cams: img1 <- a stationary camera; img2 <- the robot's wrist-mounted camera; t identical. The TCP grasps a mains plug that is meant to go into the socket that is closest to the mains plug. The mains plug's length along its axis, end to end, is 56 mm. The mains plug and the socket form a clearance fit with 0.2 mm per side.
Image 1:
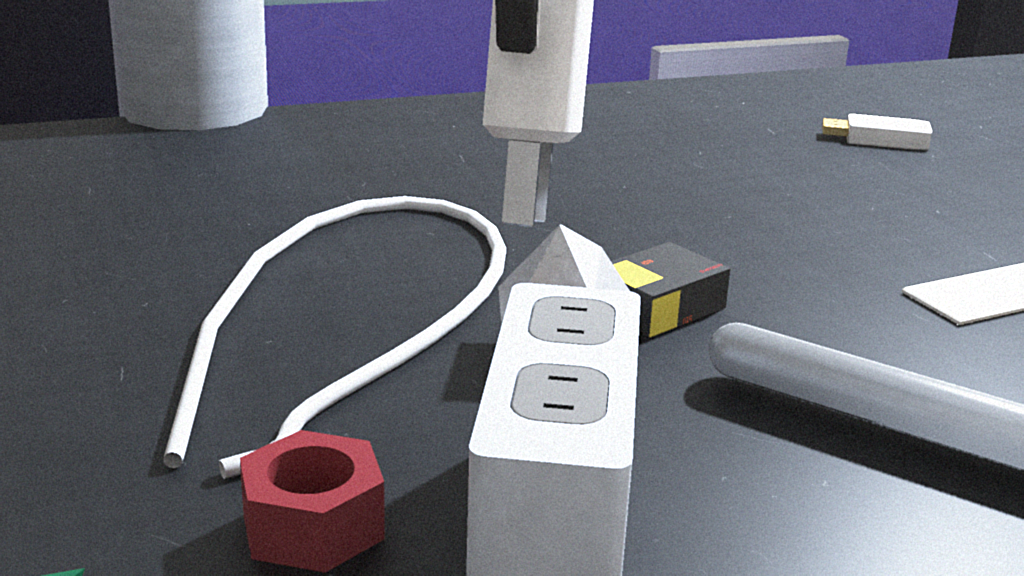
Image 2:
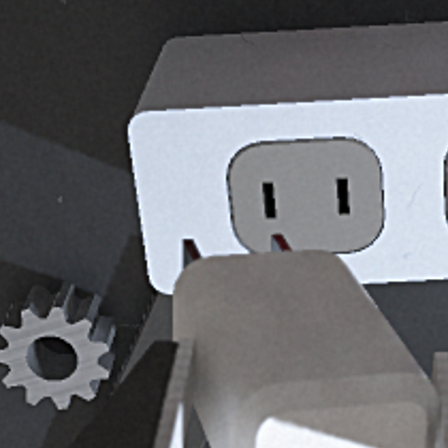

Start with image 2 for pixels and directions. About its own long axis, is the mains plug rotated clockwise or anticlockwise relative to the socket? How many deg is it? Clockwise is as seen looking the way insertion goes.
7° clockwise

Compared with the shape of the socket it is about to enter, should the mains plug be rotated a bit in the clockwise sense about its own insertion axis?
No
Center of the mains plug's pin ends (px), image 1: (524, 222)

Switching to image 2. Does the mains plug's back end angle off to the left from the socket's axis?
No

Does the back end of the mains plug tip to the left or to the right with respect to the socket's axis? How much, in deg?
16° right

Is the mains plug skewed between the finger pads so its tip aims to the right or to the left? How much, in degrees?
17° left
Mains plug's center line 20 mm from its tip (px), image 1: (533, 124)
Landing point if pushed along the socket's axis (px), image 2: (251, 151)

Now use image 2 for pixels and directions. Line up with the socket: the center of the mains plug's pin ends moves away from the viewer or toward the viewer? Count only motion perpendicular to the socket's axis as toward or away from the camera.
Away

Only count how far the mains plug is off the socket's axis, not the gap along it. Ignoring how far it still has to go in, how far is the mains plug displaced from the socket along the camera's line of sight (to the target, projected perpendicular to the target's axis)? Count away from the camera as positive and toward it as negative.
-7.0 mm
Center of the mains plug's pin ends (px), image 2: (231, 256)
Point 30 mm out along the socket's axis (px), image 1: (568, 270)
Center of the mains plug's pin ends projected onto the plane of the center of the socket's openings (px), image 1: (516, 407)
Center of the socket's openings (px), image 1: (560, 392)
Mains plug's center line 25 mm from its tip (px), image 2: (273, 333)

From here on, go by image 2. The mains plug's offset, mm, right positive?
-10.2 mm

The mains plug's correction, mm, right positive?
10.2 mm
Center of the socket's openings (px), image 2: (306, 198)
